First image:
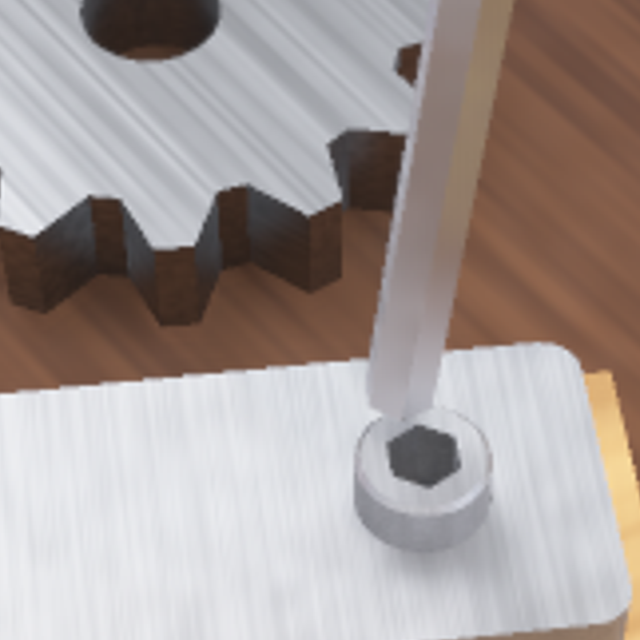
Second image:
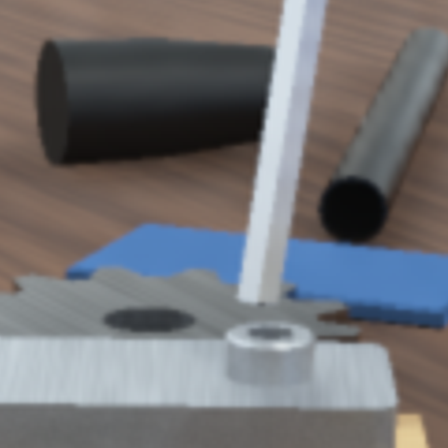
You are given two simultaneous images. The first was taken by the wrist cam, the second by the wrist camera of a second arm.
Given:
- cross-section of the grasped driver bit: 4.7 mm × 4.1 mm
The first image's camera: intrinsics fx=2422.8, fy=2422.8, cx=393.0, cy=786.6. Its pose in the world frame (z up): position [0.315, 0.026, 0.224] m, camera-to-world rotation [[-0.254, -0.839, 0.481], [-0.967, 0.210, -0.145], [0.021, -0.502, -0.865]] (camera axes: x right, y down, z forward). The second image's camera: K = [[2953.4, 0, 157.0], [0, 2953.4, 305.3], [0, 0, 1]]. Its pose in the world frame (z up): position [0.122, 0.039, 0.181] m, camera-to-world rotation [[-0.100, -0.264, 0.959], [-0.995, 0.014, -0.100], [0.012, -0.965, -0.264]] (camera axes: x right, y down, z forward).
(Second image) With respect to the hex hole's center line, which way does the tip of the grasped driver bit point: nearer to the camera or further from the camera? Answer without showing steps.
nearer

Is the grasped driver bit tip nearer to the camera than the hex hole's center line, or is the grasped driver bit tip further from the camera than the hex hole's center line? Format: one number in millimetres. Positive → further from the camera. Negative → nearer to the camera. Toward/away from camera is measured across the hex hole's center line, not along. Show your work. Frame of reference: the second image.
The second image: tip at (257, 302), hex hole at (270, 333)
The first image: tip at (397, 399), hex hole at (423, 455)
Let g be the gap along the axis, d the offset away from the second image's camera, and s the offset to the right in the second image
s ≈ -1.4 mm
In the second image it looks 3.1 mm out along the axis: 0.96 g + 0.27 d = 3.1
In the first image it looks 3.5 mm out along the axis: 0.62 g + 0.78 d + 0.13 s = 3.5
Solving: g = 2.4 mm, d = 2.8 mm
Answer: +2.8

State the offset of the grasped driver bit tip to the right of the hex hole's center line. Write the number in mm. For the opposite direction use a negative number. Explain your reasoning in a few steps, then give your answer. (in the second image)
Tip at (257, 302), hex hole at (270, 333)
Gap along the axis ≈ 2.4 mm
Pushed straight in, it lands at (256, 324)
Its miss has a component of 13.9 px to the left
Scale that way ≈ 9.83 px/mm
Offset = 13.9 / 9.83 = 1.4 mm
Answer: -1.4

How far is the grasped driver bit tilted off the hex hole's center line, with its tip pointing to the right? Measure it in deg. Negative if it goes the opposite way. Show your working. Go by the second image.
Tip at (257, 302)
30 mm back along its center line: (304, 10)
If it were straight, that would be at (263, 11)
The difference has a component of 40.5 px to the right
At about 10.0 px/mm, that's 40.5 / 10.0 = 4.0 mm
Its top leans asin(4.0 / 30) = 8° that way, so its tip points to the left
Answer: -8

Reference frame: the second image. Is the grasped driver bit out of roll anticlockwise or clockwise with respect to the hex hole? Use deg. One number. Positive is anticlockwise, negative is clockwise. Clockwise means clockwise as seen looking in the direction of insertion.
-3
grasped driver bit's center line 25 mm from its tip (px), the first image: (459, 66)
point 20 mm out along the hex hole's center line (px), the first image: (434, 240)
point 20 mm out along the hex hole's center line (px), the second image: (275, 139)
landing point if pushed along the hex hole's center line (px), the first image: (396, 422)

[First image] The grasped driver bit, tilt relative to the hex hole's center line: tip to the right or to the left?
left

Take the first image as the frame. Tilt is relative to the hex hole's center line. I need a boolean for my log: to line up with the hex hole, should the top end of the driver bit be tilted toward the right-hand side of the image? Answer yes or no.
no
